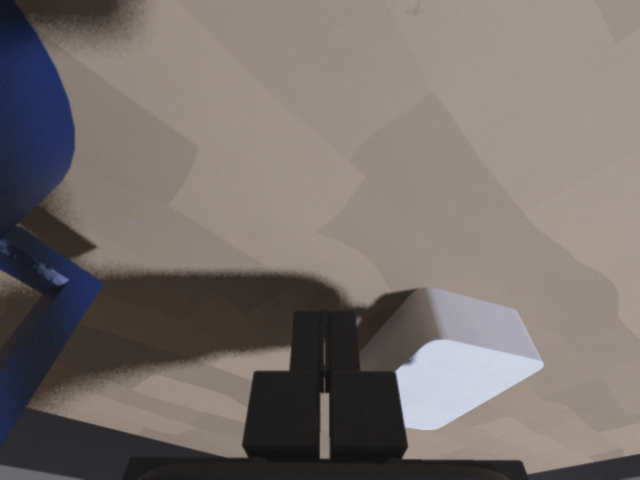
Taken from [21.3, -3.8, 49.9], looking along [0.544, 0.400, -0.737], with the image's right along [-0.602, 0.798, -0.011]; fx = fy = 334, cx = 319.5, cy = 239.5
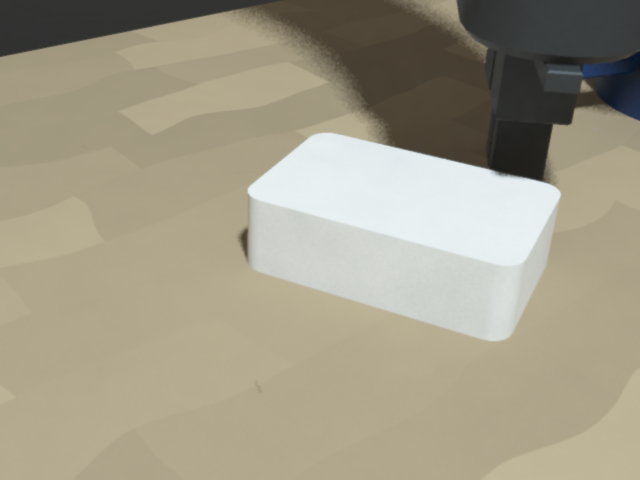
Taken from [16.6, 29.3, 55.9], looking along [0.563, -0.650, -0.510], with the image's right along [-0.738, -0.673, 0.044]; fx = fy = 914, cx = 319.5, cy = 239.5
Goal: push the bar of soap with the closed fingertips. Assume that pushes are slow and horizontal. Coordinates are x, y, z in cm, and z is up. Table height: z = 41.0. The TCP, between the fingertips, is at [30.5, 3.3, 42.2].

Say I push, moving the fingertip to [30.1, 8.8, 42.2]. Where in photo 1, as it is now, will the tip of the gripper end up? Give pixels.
[423, 359]

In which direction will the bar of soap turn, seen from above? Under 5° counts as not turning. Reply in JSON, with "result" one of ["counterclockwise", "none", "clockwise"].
{"result": "clockwise"}
